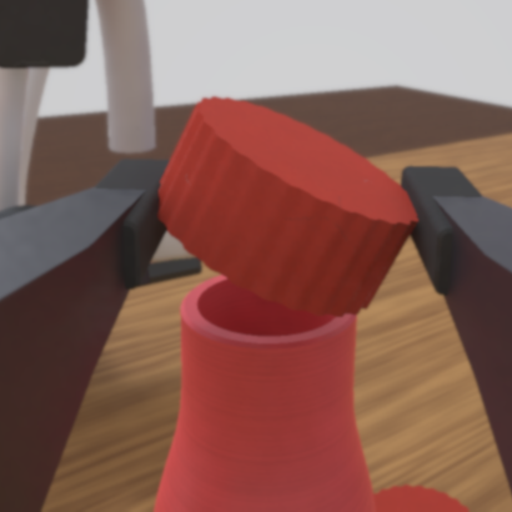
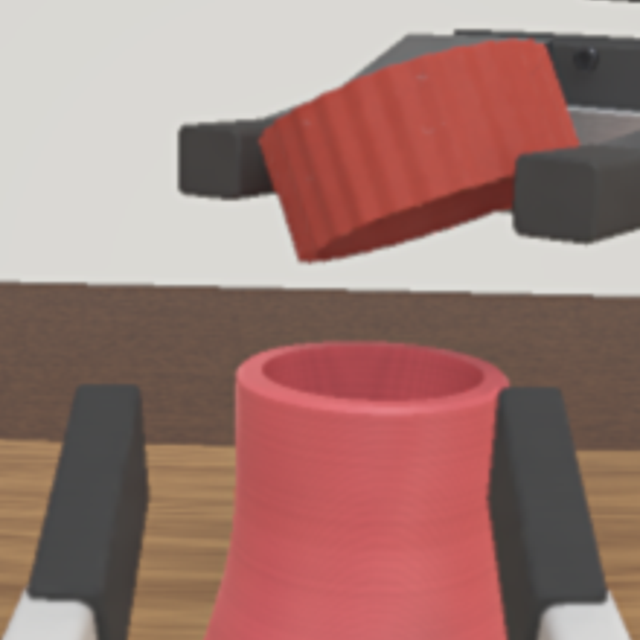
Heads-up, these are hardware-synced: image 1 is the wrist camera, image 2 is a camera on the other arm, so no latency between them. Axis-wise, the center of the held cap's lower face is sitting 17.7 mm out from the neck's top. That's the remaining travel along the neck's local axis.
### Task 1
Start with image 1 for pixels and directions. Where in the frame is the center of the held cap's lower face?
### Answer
(266, 241)

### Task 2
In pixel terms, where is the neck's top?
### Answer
(269, 301)

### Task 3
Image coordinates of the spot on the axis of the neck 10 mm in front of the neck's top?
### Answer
(270, 252)

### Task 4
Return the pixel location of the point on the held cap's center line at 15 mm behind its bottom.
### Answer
(307, 162)

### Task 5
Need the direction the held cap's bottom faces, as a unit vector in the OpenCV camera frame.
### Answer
[-0.45, 0.86, 0.23]

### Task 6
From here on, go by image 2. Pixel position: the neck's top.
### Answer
(373, 371)

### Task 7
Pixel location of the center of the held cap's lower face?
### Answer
(442, 215)

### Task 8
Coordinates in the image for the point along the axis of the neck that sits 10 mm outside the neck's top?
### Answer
(376, 290)

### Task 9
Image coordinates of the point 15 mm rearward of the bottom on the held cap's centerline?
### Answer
(406, 106)

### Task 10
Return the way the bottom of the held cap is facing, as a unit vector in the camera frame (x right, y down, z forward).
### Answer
[0.30, 0.95, -0.08]

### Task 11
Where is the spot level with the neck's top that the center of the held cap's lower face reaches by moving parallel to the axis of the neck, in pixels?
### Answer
(436, 350)

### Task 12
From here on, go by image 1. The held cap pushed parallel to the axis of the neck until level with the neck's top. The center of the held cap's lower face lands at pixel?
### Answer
(264, 340)

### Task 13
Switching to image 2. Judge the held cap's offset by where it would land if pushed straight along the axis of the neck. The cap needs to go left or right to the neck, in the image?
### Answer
Left

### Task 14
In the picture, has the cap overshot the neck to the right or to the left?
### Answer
It has overshot to the right.

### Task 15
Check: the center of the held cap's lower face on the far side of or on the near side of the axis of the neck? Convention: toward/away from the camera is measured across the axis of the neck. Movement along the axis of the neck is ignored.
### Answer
far side

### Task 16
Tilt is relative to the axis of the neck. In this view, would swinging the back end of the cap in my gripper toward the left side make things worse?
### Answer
Yes

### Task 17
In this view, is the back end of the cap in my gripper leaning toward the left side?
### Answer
Yes

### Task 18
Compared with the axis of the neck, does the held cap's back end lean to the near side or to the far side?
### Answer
far side
